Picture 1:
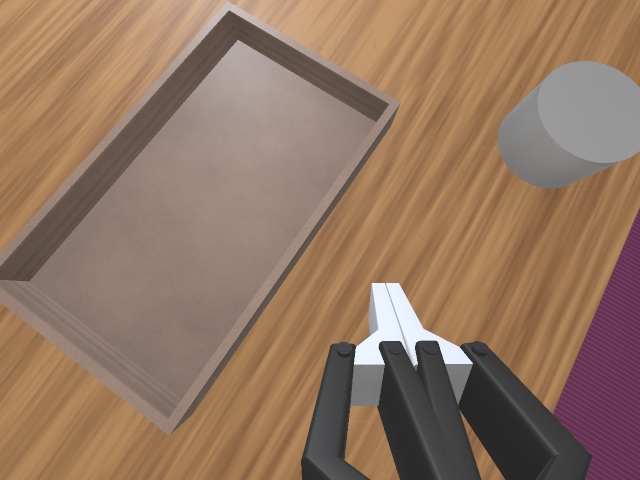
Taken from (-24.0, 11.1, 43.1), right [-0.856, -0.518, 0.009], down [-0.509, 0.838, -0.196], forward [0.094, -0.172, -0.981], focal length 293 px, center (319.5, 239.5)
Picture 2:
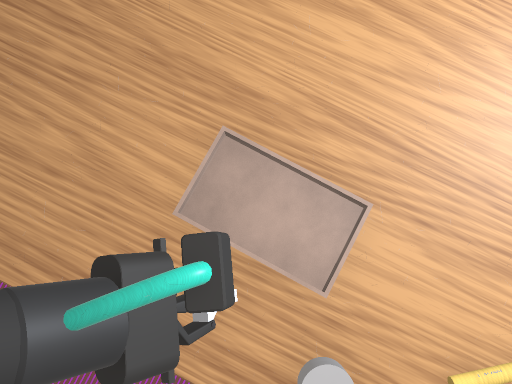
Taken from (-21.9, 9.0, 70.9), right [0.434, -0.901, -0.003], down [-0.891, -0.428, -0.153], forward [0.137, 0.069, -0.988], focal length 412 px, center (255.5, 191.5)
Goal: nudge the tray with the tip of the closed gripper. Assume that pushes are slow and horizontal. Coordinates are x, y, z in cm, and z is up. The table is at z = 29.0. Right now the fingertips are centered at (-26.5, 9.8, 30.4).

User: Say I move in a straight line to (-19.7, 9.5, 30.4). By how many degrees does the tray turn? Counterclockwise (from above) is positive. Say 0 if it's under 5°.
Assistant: 0
